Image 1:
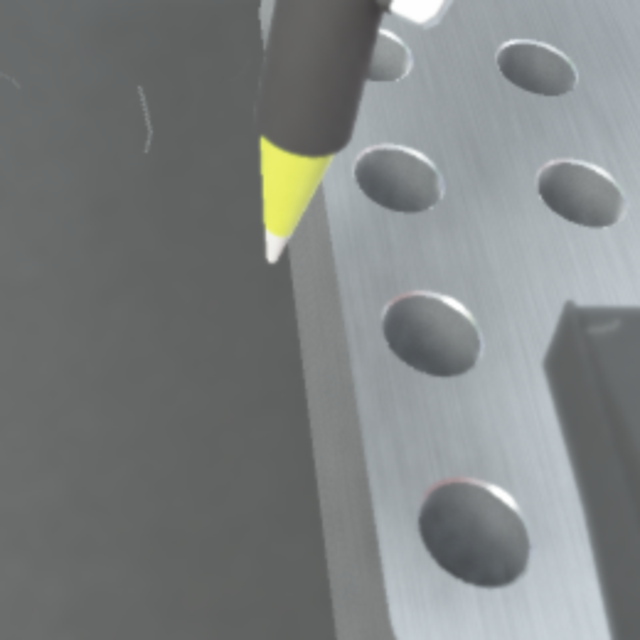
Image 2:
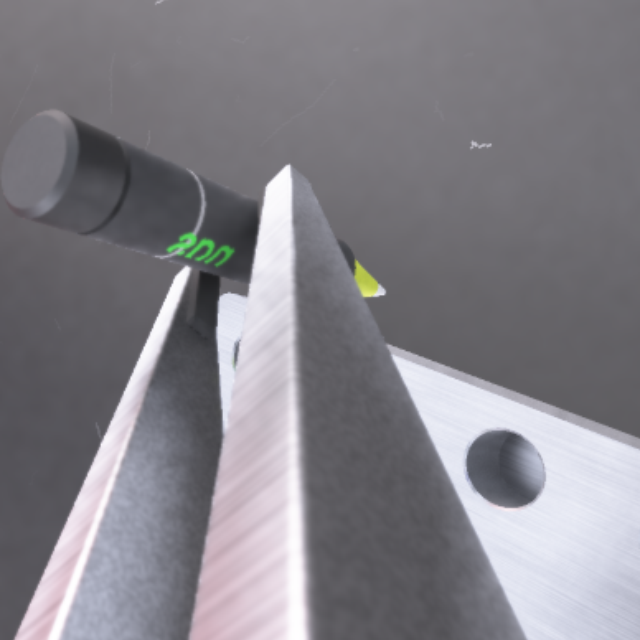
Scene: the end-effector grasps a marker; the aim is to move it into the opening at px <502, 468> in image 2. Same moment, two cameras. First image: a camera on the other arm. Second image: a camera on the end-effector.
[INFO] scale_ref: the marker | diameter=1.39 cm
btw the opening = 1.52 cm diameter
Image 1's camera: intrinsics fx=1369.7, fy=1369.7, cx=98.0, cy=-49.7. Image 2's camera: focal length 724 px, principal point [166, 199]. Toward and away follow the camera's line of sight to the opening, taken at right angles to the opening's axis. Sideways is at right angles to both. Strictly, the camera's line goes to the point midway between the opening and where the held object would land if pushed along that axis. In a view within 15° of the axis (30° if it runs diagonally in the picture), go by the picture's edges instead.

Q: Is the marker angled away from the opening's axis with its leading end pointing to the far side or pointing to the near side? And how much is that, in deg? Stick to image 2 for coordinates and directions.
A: Far side, 1°
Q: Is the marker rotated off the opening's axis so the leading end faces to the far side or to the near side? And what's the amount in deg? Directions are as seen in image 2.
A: Far side, 1°
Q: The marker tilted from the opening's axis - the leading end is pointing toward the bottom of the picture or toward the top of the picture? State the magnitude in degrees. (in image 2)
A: Down, 1°
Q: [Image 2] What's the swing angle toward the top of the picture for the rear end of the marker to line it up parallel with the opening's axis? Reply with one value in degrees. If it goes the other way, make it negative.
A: -1
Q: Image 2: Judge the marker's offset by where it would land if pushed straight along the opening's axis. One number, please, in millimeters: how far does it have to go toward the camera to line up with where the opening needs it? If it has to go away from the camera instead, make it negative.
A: +23.5 mm
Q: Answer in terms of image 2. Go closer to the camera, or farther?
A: Closer.
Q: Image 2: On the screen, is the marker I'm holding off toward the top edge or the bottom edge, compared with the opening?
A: top
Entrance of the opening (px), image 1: [398, 177]
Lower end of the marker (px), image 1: [272, 258]
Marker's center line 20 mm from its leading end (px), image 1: [293, 164]
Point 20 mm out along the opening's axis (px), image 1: [426, 94]
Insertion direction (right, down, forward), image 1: [-0.10, 0.79, 0.61]
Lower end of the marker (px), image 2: [382, 292]
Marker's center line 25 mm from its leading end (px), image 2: [330, 272]
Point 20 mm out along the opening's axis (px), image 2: [468, 472]
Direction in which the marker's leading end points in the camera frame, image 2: [0.63, 0.25, 0.73]
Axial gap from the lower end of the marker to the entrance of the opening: 11.9 mm
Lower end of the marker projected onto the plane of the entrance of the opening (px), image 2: [405, 299]
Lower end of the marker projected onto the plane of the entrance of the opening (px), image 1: [258, 308]
